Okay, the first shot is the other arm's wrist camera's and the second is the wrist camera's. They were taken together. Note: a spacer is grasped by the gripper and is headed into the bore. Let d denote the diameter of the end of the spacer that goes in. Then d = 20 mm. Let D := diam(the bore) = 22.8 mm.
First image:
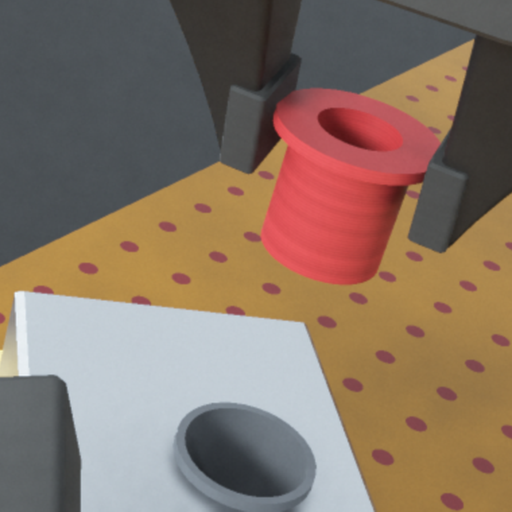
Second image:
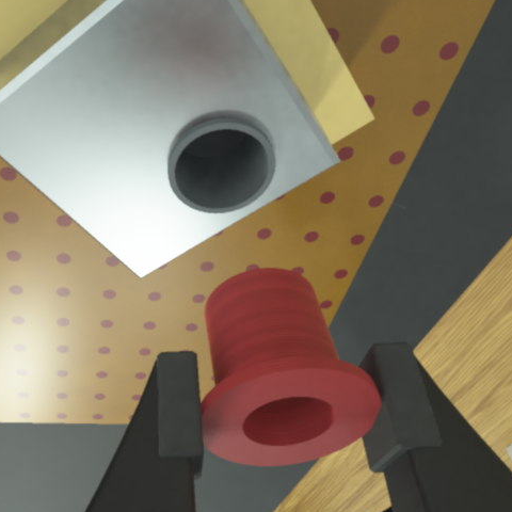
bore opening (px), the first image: [246, 450]
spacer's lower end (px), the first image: [319, 248]
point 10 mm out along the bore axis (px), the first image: [260, 407]
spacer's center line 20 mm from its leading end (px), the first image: [355, 143]
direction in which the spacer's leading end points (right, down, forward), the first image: [-0.22, 0.87, 0.44]
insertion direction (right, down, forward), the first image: [-0.22, 0.87, 0.44]
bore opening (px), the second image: [221, 171]
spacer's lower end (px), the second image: [259, 307]
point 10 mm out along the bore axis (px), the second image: [227, 196]
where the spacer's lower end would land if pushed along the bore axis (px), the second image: [225, 169]
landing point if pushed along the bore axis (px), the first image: [251, 451]

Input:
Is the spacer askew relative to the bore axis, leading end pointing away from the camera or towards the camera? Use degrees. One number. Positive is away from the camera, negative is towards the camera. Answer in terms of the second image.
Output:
0

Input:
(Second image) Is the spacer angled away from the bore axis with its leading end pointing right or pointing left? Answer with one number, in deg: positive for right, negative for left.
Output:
0

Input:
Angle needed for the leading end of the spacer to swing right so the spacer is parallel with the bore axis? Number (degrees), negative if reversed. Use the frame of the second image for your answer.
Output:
0
